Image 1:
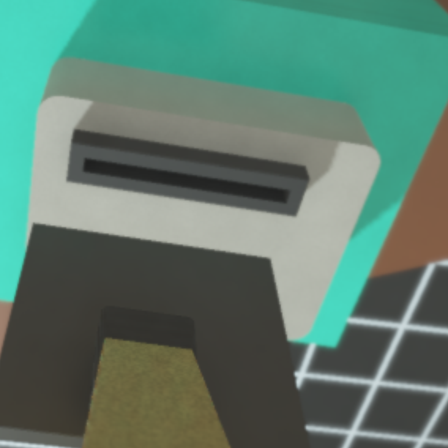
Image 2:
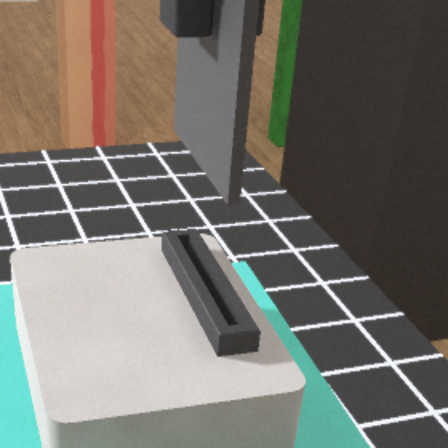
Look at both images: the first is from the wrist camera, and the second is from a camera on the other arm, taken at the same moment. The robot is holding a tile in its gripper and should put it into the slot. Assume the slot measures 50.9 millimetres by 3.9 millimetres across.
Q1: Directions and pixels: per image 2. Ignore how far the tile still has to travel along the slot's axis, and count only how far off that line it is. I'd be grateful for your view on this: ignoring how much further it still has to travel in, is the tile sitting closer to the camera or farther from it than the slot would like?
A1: farther
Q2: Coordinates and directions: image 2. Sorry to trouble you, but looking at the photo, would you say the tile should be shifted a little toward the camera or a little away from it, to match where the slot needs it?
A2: toward
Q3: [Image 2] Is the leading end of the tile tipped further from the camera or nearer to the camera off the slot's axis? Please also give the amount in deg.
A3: 0.0°
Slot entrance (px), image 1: (187,181)
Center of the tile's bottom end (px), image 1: (151,246)
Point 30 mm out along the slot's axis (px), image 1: (191,253)
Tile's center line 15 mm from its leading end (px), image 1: (151,290)
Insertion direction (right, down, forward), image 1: [0.03, -0.61, 0.79]
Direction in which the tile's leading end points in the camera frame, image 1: [0.03, -0.61, 0.79]
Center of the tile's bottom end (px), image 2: (204,164)
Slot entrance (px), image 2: (207,276)
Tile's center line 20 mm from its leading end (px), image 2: (209,89)
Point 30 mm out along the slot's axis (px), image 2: (214,175)
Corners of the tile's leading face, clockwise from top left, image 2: (173,130), (184,130), (240,204), (227,205)
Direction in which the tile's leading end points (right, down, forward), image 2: [-0.06, 0.79, 0.61]
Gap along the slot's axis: 29.3 mm
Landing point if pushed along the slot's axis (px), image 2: (197,261)
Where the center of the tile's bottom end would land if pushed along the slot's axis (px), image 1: (152,176)
